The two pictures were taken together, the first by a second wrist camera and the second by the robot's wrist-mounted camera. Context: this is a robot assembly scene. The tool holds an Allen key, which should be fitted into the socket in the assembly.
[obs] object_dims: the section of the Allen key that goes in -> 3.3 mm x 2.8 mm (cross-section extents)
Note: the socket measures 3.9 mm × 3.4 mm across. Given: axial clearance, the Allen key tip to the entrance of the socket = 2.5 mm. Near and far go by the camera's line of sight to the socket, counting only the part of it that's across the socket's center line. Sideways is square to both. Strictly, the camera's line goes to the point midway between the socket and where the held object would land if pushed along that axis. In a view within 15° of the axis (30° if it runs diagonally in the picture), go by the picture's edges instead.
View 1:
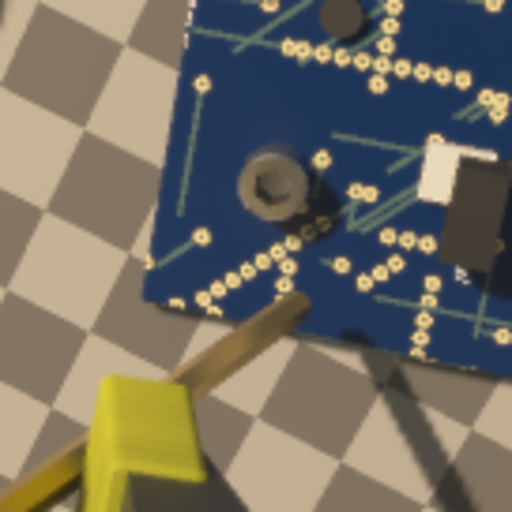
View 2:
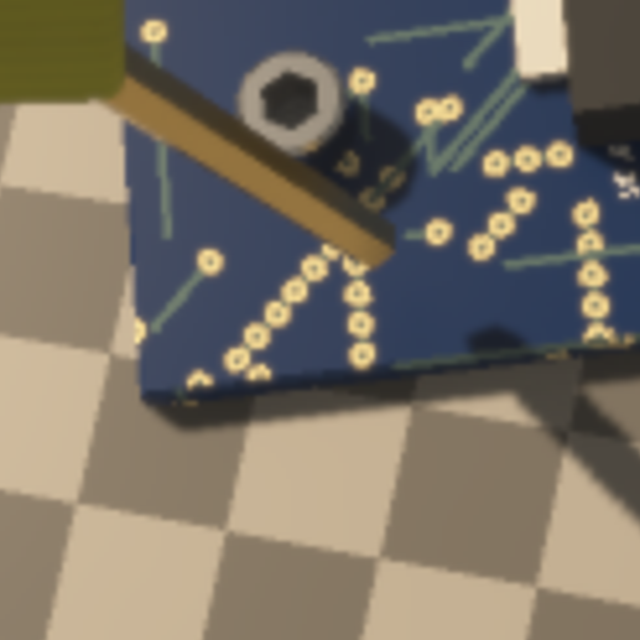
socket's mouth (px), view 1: (272, 188)
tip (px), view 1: (297, 305)
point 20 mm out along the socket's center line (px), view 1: (246, 244)
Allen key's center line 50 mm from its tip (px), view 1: (59, 476)
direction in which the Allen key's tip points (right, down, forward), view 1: [0.45, -0.22, 0.87]
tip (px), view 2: (373, 243)
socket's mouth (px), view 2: (289, 100)
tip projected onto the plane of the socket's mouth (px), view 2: (379, 256)
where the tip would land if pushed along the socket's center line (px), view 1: (300, 297)
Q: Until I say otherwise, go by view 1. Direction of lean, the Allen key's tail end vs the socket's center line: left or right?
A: left
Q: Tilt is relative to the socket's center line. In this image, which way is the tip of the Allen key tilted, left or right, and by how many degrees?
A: Right, 15 degrees
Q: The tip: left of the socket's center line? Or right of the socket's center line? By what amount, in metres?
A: right, 0.006 m
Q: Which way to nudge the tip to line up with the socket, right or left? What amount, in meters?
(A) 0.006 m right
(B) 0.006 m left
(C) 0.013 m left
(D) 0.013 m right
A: B
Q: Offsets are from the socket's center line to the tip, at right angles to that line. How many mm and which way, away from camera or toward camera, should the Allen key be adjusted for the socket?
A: 9 mm toward the camera.
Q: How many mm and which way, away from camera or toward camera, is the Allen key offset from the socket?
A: 9 mm away from the camera.
